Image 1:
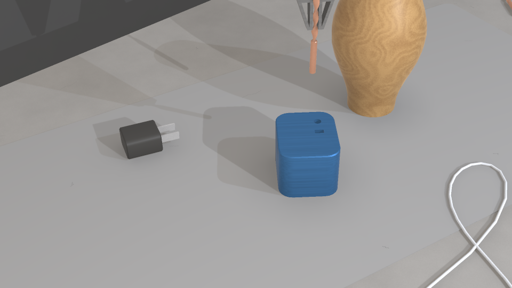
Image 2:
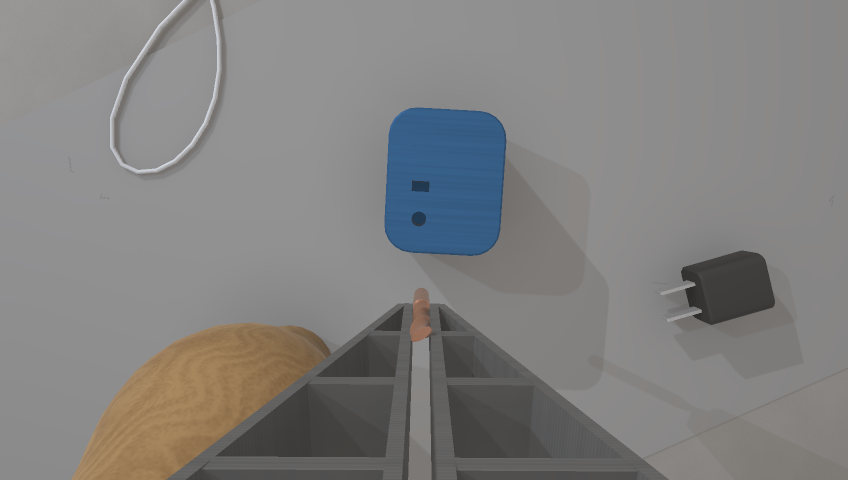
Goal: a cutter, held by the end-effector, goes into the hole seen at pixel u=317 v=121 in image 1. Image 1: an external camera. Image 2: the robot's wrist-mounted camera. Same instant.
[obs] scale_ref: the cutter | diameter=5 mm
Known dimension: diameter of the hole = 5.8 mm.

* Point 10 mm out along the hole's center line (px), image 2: (418, 220)
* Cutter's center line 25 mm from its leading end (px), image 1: (313, 45)
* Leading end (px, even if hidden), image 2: (421, 294)
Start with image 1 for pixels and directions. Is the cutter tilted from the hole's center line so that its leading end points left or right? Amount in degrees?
1 degree left
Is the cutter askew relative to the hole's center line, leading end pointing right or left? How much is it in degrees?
1 degree left
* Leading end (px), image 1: (312, 72)
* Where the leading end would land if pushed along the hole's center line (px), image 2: (421, 280)
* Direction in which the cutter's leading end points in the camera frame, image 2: [0.00, -0.02, 1.00]
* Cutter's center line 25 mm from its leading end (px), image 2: (421, 305)
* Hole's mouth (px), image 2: (418, 219)
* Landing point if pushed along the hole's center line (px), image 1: (311, 103)
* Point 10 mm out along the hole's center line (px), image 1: (317, 110)
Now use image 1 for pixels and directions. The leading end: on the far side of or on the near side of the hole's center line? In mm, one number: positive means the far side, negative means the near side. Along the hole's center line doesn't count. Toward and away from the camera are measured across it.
+24
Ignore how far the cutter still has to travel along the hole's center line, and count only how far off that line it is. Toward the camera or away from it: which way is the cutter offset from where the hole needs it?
Away
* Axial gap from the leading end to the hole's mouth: 29 mm
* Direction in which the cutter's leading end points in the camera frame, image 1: [0.01, 0.74, 0.67]
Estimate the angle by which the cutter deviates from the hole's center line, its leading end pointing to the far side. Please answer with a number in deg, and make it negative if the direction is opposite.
+4
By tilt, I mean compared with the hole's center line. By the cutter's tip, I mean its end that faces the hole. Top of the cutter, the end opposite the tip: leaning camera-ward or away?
Camera-ward
